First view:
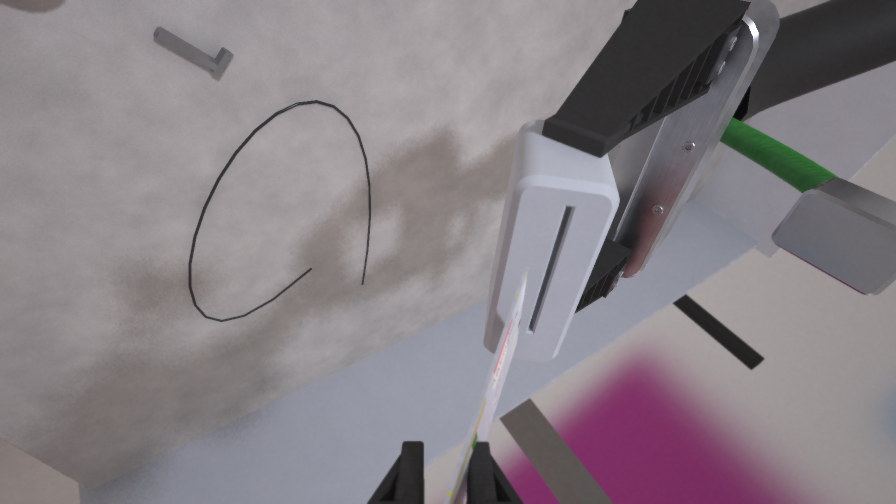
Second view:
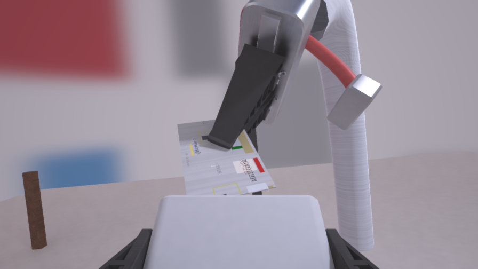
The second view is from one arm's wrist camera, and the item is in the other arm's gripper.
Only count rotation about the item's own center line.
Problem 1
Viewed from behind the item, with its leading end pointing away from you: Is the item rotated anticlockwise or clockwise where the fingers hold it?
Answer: anticlockwise
